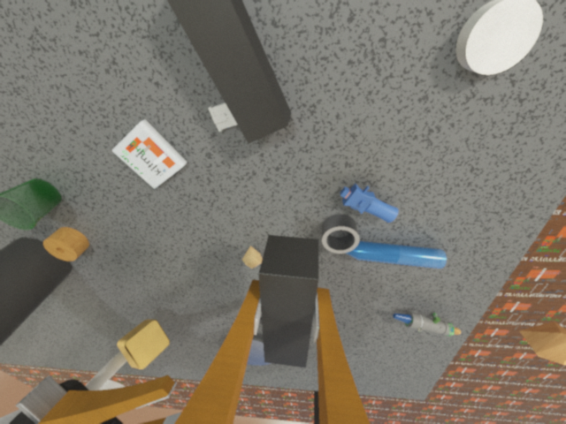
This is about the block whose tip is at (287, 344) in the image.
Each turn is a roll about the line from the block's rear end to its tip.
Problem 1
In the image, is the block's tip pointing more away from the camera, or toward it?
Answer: Away
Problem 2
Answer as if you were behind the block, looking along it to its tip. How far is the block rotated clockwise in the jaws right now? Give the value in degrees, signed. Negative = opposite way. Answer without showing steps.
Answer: +1
